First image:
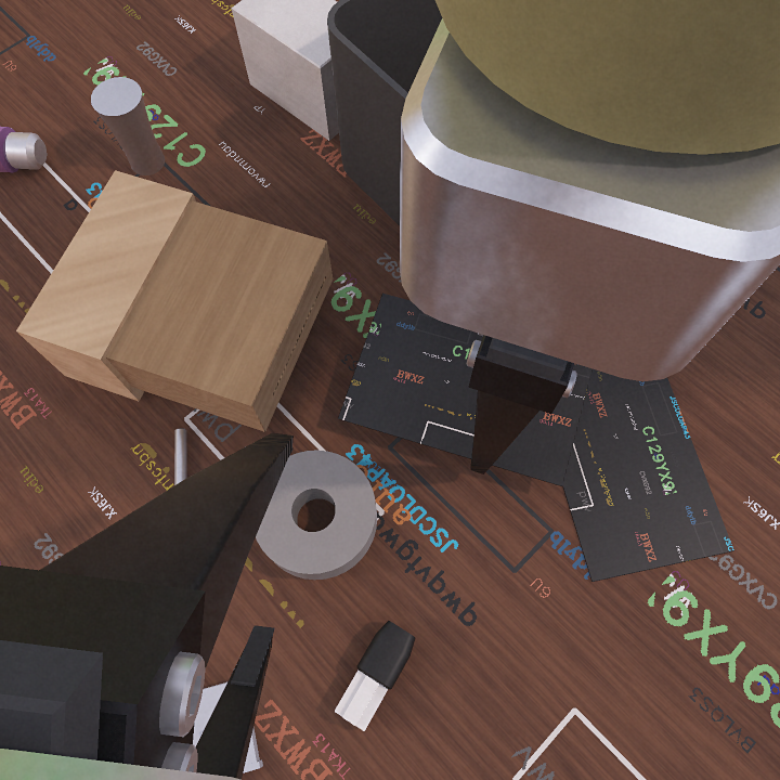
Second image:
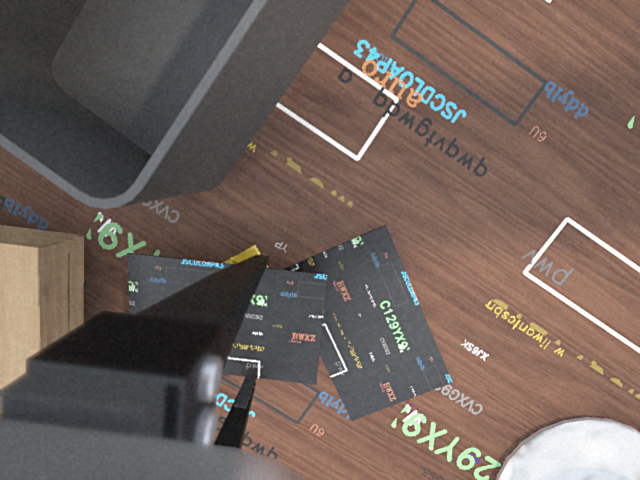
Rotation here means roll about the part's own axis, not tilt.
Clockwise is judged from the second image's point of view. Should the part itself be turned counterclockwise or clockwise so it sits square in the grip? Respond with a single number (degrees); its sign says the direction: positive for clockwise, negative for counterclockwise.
5
